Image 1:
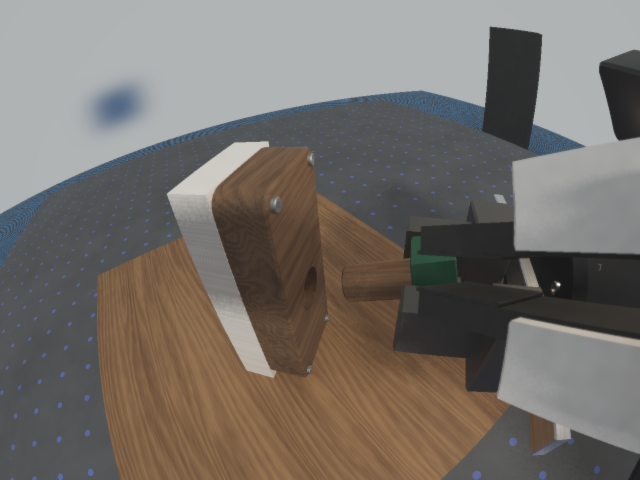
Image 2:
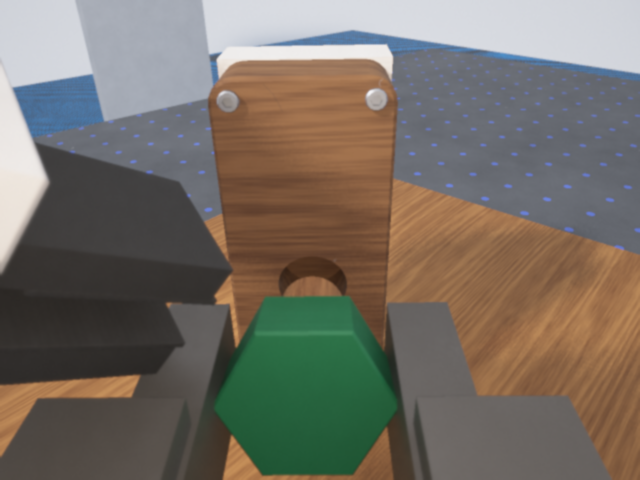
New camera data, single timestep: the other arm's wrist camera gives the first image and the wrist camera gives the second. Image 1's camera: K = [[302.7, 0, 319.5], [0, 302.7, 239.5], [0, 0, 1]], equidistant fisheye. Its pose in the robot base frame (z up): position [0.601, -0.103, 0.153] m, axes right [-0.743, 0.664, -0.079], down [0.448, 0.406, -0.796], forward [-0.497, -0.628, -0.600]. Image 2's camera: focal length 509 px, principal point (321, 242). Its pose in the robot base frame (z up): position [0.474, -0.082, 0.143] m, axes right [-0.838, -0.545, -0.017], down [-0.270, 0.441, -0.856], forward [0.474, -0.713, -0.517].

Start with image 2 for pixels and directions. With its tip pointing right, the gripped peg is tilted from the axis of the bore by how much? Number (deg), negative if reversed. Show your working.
Tip at (312, 305)
30 mm back along its center line: (308, 361)
If it were straight, that would be at (309, 392)
The difference has a component of 1.5 px left
At about 4.74 px/mm, that's 1.5 / 4.74 = 0.3 mm
Its rear end leans asin(0.3 / 30) = 1° that way, so its tip points right
So: 1

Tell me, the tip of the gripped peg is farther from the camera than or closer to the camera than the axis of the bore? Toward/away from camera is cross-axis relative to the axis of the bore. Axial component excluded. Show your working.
Image 2: tip at (312, 305), bore at (312, 285)
Image 1: tip at (347, 283), bore at (310, 288)
Let g be the gap along the axis, d the offset away from image 2's camera, and s the offset to the right in image 2
s ≈ 0.2 mm
In image 2 it looks 5.2 mm out along the axis: 0.59 g + 0.81 d = 5.2
In image 1 it looks 15.7 mm out along the axis: 0.96 g + 0.19 d + 0.19 s = 15.7
Solving: g = 17.6 mm, d = -6.4 mm
So: closer

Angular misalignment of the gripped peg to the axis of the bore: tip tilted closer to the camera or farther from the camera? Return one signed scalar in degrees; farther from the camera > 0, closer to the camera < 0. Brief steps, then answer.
If it were straight, the gripped peg would be seen about 38° from end-on
It's seen about 23° from end-on
Its rear end leans 38 - 23 = 15° closer to the camera, so its tip points farther from the camera
So: 15
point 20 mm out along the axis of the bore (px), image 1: (353, 294)
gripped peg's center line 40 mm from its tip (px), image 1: (440, 275)
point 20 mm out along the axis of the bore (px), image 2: (310, 329)
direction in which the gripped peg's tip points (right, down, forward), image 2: [0.01, -0.27, 0.96]
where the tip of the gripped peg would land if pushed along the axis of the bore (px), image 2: (314, 267)
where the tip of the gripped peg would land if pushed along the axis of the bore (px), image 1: (309, 278)
